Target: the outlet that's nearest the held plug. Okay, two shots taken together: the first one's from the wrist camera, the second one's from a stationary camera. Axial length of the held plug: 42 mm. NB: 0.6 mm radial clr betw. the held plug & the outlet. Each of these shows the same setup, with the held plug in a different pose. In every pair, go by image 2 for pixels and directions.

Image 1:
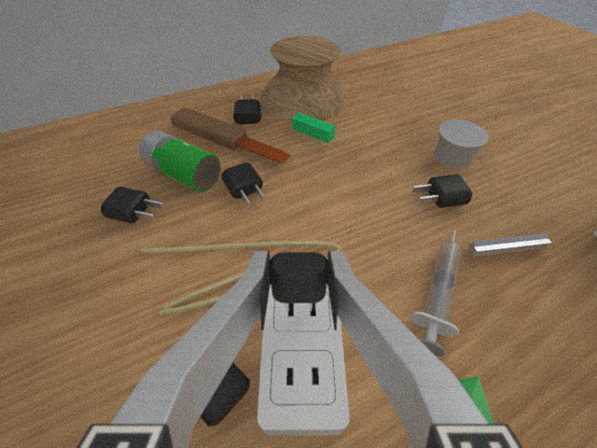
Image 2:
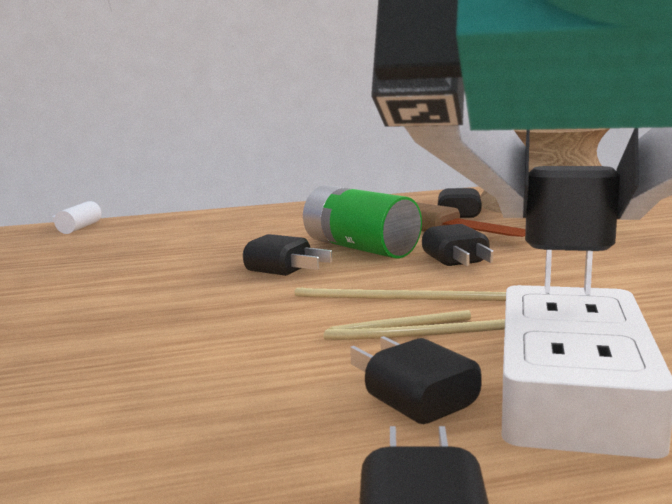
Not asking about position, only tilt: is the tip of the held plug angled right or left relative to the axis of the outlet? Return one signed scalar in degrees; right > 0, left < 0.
0
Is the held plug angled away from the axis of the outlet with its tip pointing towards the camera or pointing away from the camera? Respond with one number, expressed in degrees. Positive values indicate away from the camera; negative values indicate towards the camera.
-2
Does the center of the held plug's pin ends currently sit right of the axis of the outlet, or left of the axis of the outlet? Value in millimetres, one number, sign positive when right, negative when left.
-1.7
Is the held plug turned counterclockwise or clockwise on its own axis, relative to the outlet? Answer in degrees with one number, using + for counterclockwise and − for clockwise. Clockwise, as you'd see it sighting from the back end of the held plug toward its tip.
0
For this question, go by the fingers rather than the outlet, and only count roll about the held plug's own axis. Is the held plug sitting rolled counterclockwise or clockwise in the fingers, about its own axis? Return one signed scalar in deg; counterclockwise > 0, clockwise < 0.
0
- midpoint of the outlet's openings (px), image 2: (571, 307)
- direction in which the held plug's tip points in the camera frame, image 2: [0.03, 0.97, 0.24]
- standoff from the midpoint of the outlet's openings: 5.4 mm

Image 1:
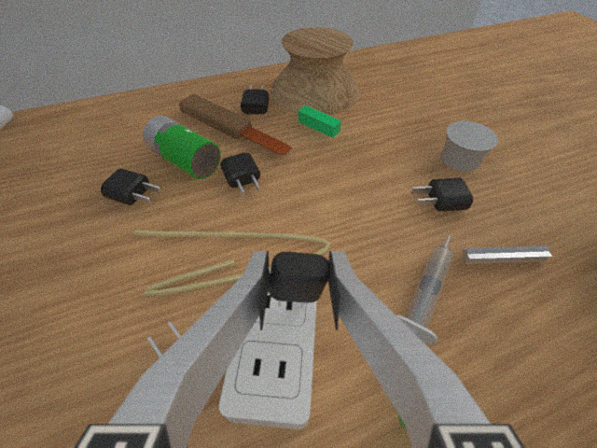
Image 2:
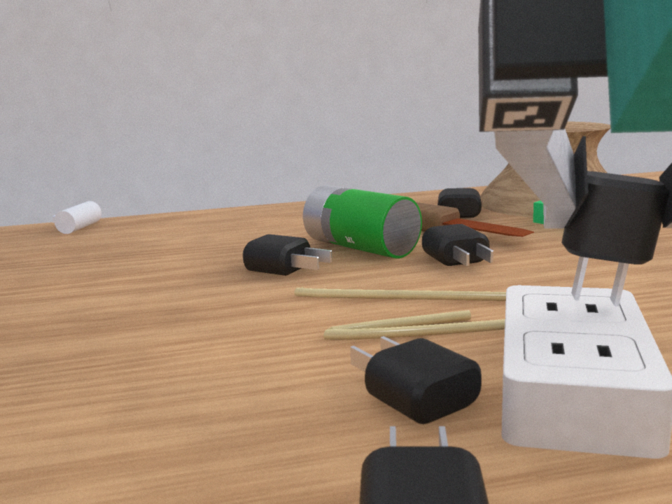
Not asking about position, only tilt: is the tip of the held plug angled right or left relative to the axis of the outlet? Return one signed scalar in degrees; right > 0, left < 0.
-9
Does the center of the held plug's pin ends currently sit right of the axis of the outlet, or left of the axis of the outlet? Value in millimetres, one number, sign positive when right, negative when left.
7.0
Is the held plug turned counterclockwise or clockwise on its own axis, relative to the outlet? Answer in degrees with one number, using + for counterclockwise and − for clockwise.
5
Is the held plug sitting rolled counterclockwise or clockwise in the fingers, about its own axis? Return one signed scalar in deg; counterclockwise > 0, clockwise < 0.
0
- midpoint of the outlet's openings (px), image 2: (571, 307)
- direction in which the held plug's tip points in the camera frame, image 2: [-0.11, 0.95, 0.30]
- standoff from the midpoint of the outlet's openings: 2.9 mm
